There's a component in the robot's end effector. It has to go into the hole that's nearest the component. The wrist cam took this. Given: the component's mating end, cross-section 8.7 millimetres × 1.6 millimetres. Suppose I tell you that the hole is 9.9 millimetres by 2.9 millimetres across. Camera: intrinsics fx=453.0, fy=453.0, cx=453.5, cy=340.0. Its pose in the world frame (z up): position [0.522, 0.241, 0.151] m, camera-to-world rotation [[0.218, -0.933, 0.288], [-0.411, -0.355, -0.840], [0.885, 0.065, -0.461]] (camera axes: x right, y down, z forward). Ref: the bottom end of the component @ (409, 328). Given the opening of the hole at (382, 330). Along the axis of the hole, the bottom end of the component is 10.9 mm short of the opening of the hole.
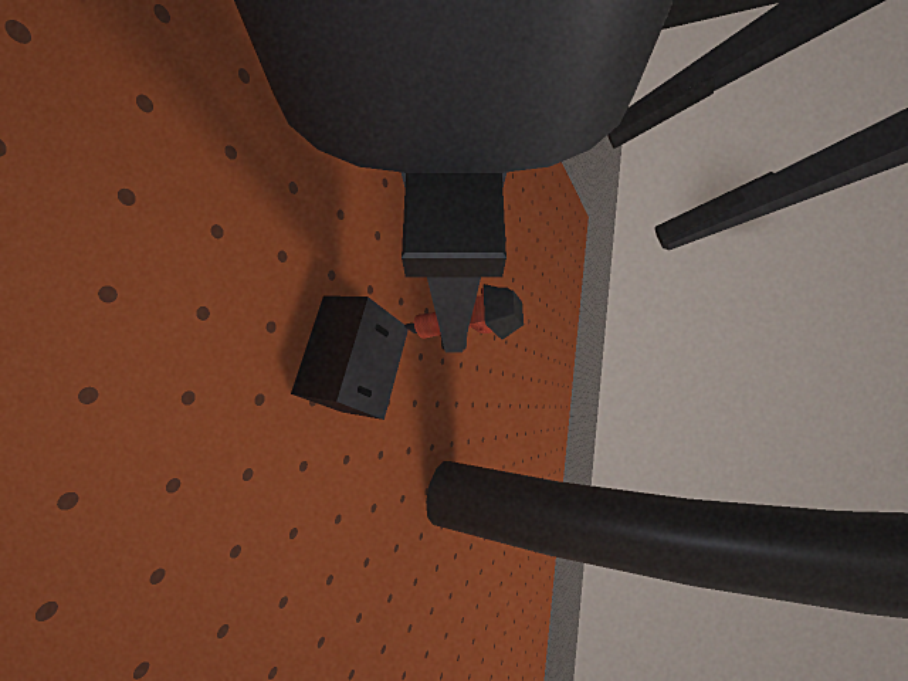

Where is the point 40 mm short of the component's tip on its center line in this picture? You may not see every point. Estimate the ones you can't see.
(501, 311)
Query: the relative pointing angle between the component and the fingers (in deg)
65°
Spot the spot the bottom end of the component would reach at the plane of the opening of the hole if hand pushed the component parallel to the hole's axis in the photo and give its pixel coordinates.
(388, 327)
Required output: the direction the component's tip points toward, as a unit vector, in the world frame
[-0.23, -0.01, -0.97]
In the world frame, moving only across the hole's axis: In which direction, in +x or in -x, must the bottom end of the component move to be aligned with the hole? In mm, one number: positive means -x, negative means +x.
2.8
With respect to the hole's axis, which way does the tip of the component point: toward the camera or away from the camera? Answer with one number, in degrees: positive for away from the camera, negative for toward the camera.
-4
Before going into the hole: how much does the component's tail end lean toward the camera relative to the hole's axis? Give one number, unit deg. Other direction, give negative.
-4
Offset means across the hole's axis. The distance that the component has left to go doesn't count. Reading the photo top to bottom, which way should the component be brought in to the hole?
Toward the bottom
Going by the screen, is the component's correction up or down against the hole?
The correction is down on the screen.
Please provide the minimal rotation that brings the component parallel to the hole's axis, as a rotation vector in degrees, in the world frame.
[1, -13, 0]
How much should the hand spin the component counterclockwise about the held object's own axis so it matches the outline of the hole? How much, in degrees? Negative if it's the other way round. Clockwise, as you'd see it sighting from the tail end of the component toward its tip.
-3
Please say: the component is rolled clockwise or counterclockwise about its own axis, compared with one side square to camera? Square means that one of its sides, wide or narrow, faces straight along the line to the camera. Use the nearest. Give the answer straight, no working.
Clockwise
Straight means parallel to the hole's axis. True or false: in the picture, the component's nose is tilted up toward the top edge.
False
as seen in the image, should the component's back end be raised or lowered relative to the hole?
it should be lowered.
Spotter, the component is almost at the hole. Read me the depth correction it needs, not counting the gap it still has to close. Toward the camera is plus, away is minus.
+4.2 mm
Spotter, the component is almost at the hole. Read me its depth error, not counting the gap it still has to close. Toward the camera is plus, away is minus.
-4.2 mm
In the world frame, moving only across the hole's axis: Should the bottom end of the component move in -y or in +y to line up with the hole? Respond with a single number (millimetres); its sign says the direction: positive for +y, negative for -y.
3.5
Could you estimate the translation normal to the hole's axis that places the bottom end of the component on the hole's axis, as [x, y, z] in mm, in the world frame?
[-2.8, 3.5, 0.0]
